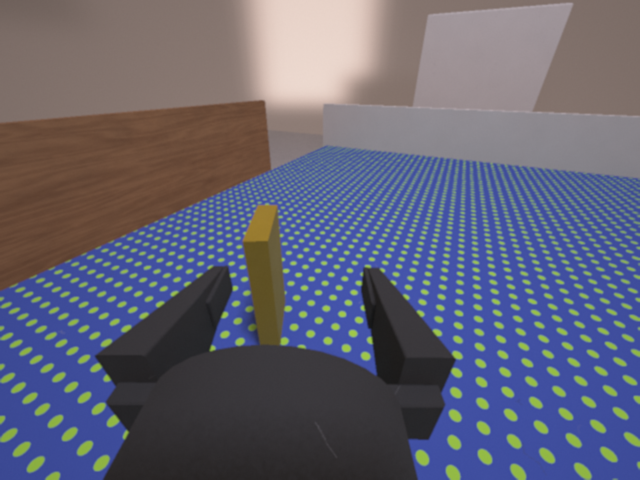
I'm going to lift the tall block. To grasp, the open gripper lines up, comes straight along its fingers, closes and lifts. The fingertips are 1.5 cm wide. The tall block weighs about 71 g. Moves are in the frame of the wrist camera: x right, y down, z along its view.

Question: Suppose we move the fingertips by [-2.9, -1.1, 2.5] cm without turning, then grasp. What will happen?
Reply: The fingers miss it, and close on air.
